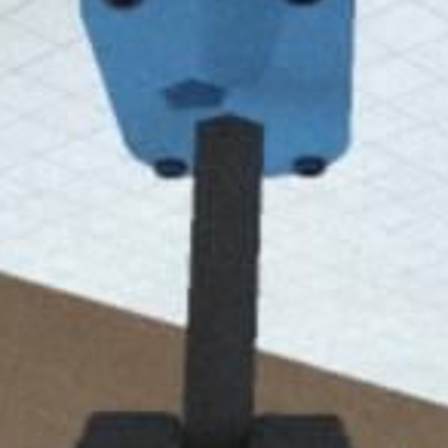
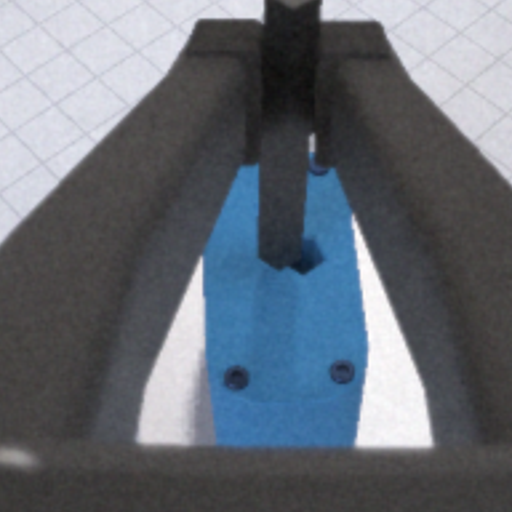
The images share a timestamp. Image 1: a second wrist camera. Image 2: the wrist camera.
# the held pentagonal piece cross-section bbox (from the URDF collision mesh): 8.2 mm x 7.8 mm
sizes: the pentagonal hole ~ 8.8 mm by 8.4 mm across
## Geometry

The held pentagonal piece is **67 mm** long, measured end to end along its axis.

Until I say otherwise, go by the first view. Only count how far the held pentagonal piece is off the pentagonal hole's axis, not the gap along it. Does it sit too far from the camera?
No.
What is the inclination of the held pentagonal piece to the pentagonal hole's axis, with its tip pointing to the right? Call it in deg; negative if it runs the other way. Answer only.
+2
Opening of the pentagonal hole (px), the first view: [195, 97]
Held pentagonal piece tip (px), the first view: [230, 127]
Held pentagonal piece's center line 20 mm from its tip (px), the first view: [223, 289]
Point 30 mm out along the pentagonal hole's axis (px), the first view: [191, 336]
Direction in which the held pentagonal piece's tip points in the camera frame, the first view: [0.04, -0.99, 0.16]
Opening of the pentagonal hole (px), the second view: [301, 253]
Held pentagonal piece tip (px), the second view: [279, 252]
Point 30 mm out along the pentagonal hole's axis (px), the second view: [304, 156]
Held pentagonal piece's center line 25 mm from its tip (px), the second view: [283, 171]
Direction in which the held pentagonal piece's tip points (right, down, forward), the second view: [-0.05, 0.67, 0.74]
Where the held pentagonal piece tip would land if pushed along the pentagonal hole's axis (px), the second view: [279, 267]
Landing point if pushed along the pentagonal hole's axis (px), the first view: [230, 86]
